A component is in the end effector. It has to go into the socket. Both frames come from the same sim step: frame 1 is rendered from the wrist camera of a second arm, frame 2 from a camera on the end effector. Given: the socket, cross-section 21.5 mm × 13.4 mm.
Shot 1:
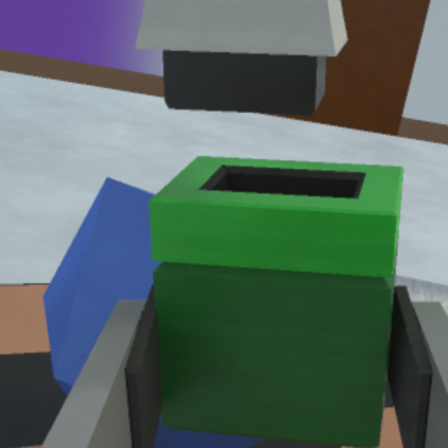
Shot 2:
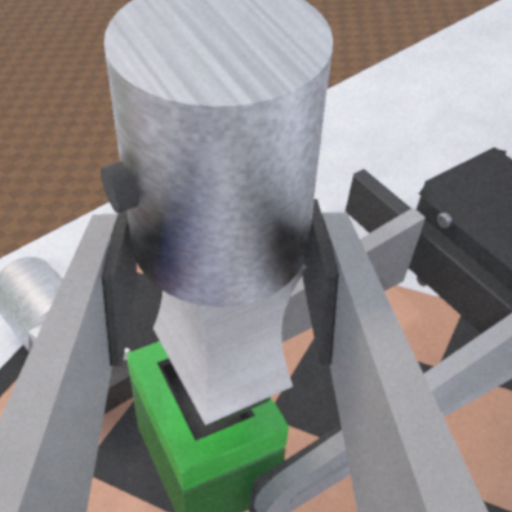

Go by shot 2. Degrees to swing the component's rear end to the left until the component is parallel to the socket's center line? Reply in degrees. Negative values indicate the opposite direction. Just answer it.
0
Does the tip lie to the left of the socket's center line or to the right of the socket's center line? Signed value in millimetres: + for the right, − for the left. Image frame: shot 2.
4
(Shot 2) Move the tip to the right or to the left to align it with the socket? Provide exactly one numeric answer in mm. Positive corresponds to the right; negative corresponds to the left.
-4
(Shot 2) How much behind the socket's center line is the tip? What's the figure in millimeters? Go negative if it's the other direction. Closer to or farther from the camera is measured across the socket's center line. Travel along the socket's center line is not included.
-4
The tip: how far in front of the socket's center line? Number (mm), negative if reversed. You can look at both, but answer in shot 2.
4
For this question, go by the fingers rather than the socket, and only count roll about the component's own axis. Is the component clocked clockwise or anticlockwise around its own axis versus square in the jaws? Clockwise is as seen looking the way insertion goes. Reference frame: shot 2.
anticlockwise
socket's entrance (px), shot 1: [285, 180]
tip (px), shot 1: [247, 104]
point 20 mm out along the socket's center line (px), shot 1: [287, 42]
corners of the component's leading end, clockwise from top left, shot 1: [169, 109], [190, 94], [320, 100], [311, 115]
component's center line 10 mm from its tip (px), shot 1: [247, 32]
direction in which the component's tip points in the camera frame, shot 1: [-0.02, 0.90, 0.44]
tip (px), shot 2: [221, 377]
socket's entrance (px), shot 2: [204, 388]
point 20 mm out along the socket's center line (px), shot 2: [203, 339]
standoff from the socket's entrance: 11 mm
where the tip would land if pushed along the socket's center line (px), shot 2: [220, 404]
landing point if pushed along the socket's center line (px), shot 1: [247, 181]
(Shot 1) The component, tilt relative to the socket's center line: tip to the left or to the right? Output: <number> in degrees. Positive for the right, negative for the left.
0
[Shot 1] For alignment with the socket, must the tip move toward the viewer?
no
